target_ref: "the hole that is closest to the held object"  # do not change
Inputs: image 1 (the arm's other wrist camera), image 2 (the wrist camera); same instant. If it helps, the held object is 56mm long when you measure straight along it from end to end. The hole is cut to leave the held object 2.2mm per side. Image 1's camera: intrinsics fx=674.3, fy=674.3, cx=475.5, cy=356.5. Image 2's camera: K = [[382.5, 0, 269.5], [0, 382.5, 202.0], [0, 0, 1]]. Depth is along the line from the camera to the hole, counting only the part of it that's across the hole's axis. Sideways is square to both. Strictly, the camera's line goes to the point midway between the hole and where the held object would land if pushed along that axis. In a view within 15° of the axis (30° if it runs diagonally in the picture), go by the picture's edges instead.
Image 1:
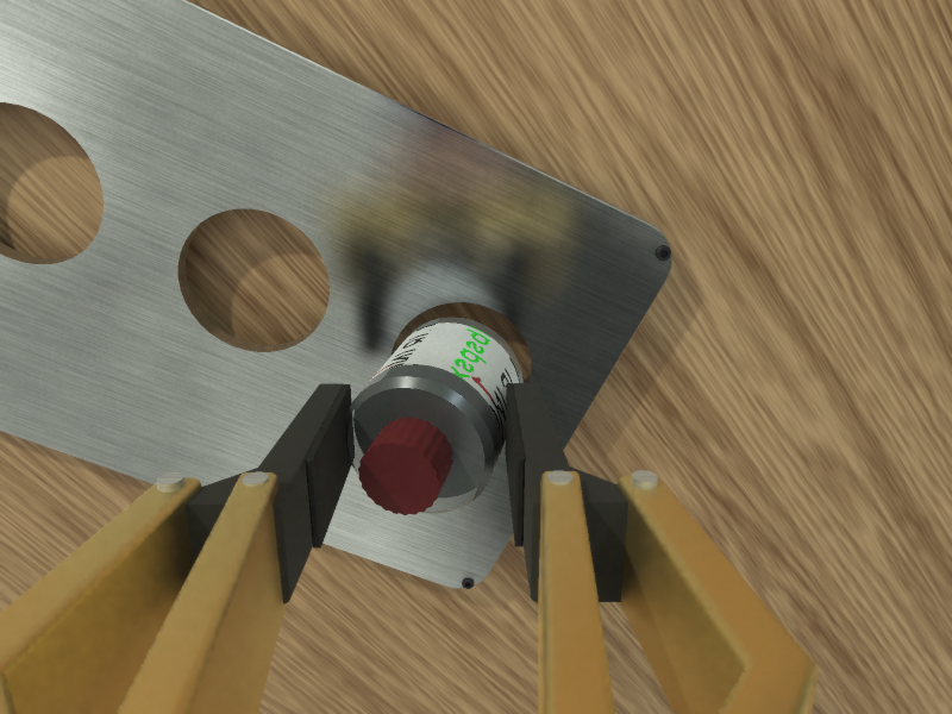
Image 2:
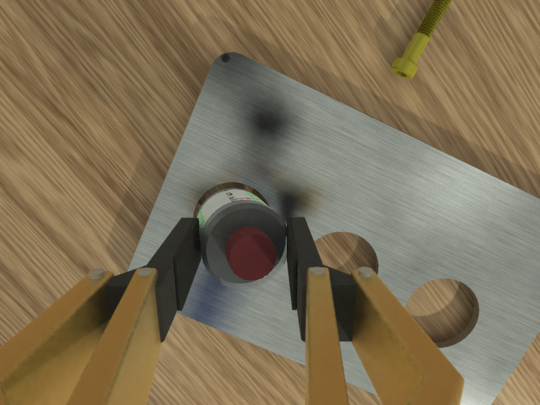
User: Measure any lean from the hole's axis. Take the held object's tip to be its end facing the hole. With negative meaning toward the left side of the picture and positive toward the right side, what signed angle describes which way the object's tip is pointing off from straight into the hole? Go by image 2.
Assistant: -13°
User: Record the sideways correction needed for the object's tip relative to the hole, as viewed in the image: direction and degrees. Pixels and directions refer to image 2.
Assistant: Right, 13°
